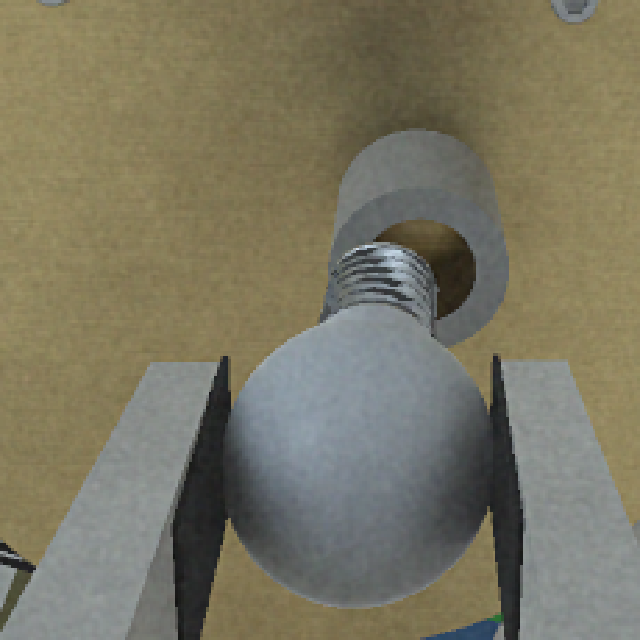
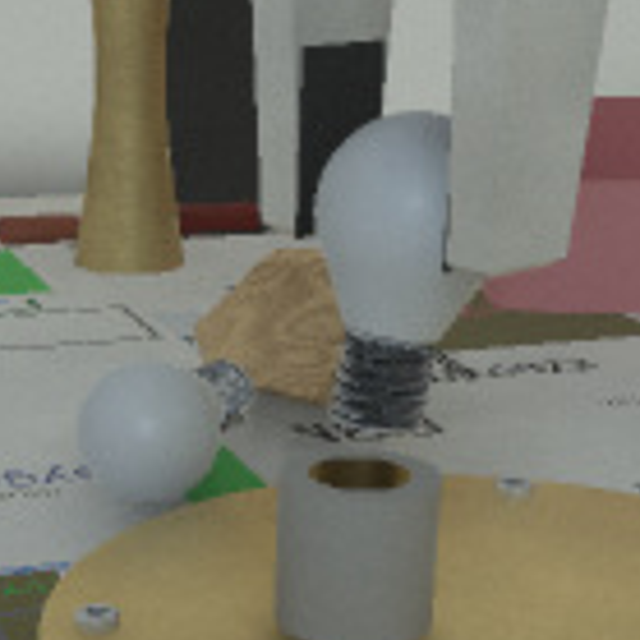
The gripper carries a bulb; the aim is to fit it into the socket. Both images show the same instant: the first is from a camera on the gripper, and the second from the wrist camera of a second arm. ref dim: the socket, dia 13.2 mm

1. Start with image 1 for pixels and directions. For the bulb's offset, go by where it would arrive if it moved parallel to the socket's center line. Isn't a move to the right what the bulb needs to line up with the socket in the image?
Yes
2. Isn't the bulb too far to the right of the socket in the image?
No
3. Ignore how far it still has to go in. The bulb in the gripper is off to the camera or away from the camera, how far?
To the camera, 2.3 mm.
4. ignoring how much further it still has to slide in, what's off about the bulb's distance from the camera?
it's too close
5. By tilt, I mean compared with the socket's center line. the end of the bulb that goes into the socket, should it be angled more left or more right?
left
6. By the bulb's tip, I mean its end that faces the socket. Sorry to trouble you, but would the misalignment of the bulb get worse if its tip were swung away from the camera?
No
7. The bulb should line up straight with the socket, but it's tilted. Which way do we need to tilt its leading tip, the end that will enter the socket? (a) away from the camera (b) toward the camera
a
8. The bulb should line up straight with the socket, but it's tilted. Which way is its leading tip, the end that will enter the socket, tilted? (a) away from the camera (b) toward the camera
b
